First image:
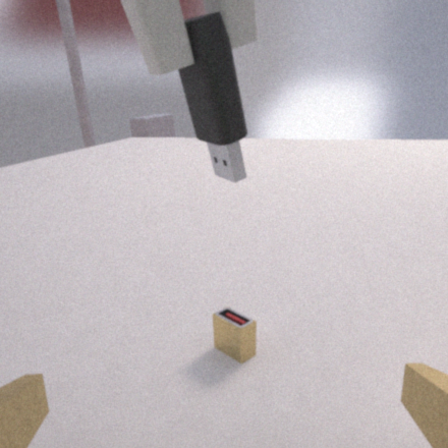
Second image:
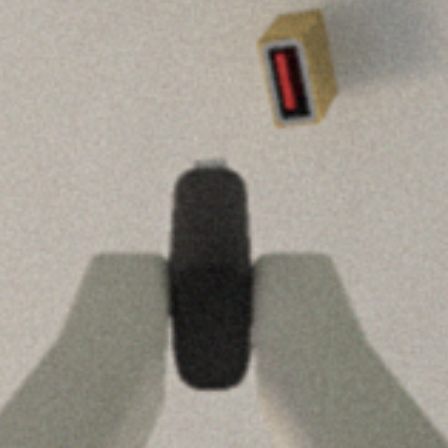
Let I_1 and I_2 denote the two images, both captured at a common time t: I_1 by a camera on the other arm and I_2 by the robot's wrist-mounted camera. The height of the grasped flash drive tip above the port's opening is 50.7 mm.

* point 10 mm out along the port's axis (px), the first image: (233,293)
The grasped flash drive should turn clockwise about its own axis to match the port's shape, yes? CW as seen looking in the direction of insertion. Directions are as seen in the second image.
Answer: no
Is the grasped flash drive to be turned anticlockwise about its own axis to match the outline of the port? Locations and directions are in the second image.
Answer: yes
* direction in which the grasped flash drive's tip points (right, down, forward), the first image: [0.23, 0.75, 0.62]
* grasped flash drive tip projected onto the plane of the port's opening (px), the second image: (288,82)
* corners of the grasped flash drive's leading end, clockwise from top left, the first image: (214,175), (226,170), (247,177), (235,183)
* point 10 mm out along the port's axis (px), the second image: (276,102)
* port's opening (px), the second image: (289,82)
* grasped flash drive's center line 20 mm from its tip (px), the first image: (214,108)
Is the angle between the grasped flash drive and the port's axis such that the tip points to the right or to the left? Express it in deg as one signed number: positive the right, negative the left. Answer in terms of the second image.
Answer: -14.7
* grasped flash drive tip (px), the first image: (230,176)
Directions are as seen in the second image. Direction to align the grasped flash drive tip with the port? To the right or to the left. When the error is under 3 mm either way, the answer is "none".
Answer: none
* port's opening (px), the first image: (233,317)
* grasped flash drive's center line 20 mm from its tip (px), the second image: (211,256)
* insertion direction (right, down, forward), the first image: [0.03, 0.87, 0.49]
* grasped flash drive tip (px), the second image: (211,199)
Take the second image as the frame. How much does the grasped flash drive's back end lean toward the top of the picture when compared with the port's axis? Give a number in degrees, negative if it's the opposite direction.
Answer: 2.6
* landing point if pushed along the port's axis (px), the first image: (234,317)
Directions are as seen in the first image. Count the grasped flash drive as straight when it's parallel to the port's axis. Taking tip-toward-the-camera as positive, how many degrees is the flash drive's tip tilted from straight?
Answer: -9.8 degrees
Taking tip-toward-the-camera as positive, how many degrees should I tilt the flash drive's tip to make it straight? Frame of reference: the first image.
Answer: 9.8 degrees
